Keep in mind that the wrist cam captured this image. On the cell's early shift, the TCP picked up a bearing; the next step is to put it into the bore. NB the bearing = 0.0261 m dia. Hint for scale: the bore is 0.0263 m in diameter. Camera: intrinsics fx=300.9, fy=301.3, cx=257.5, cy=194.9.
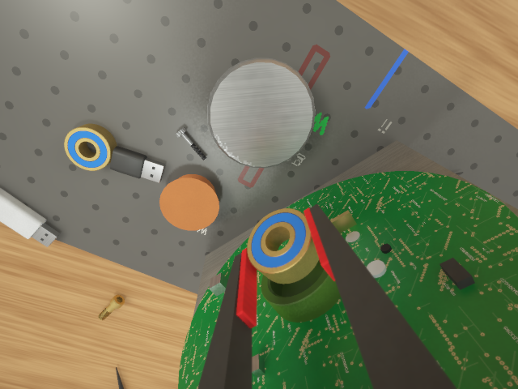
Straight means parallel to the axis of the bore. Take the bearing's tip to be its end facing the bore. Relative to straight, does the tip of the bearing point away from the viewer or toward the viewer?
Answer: away

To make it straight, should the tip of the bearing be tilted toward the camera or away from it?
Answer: The tip should be tilted 20° toward the camera.

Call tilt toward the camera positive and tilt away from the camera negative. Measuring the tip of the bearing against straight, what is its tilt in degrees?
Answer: -20°

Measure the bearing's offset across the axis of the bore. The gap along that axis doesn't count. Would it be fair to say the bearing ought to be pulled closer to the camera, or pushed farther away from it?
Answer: pushed

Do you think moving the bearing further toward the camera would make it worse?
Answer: Yes

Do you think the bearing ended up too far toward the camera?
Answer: Yes

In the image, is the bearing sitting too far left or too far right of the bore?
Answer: Right

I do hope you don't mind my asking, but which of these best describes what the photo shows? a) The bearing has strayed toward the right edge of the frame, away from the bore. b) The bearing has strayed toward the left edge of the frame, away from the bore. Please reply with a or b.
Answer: a

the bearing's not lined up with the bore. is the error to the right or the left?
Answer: to the right
